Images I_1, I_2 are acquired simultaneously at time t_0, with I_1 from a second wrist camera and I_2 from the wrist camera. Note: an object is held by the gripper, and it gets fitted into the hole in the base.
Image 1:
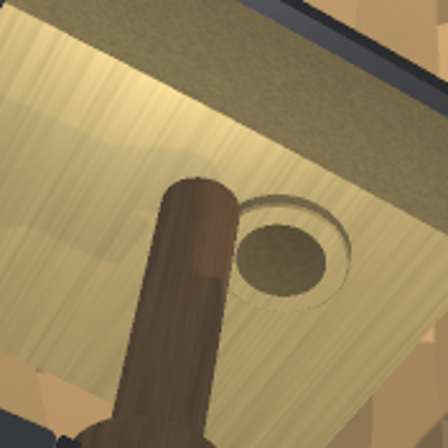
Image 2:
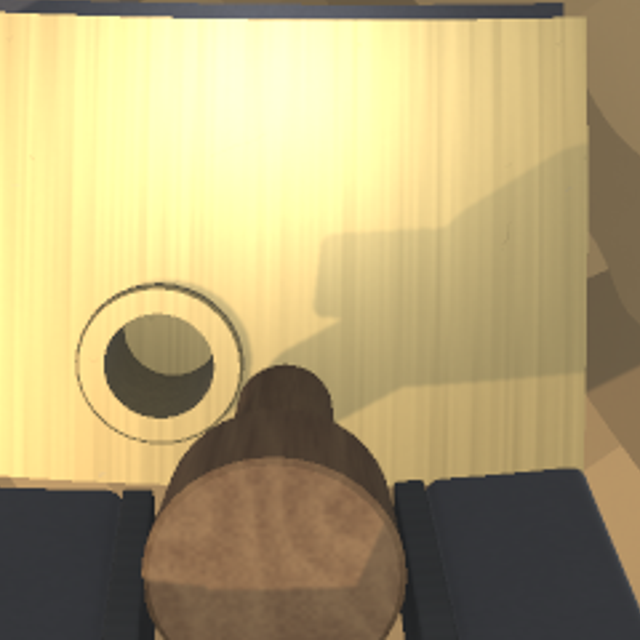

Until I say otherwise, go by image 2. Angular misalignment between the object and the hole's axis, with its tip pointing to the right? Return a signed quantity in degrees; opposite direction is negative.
+2
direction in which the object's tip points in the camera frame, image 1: [0.12, -0.70, 0.71]
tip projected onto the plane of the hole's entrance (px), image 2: x=284, y=403

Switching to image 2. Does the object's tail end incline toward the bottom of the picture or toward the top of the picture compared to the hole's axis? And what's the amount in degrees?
1 deg up
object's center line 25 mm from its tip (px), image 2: x=281, y=457

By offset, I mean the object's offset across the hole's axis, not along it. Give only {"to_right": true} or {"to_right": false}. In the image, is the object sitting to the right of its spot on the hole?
{"to_right": true}

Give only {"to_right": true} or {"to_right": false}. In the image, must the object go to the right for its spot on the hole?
{"to_right": false}

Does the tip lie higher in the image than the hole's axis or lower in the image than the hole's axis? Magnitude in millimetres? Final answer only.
4.3 mm lower
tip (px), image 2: x=284, y=409
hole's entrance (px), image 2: x=158, y=366
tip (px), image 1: x=200, y=209
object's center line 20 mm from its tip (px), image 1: x=180, y=311
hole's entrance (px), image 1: x=280, y=261
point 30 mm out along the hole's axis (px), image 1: x=257, y=413
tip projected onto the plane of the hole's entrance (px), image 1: x=203, y=194
